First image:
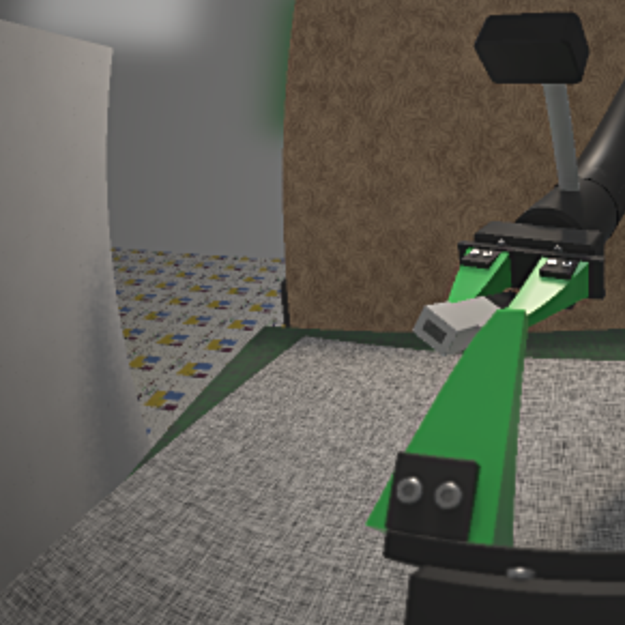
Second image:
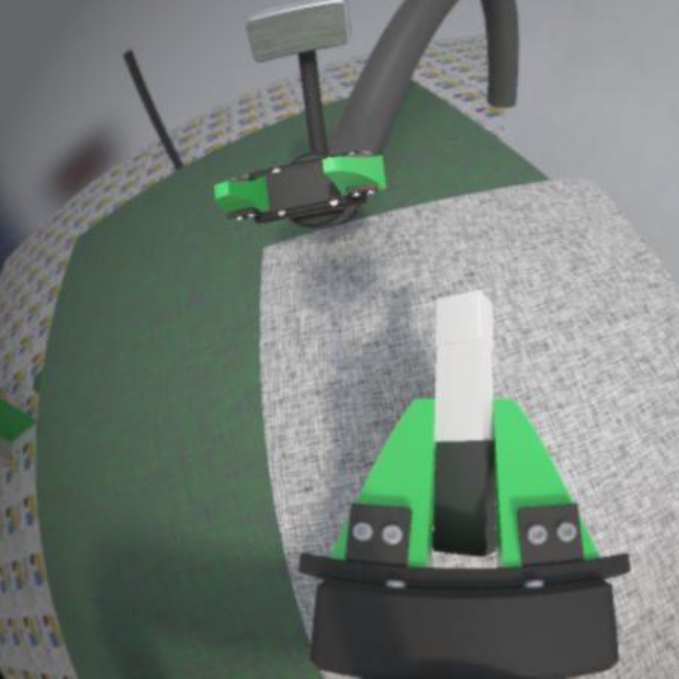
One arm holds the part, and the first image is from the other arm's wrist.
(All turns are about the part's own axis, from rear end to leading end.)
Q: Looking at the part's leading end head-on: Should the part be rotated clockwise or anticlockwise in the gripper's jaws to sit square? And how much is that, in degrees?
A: Anticlockwise, 26°

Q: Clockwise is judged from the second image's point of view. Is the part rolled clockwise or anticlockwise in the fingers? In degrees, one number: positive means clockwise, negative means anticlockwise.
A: -26
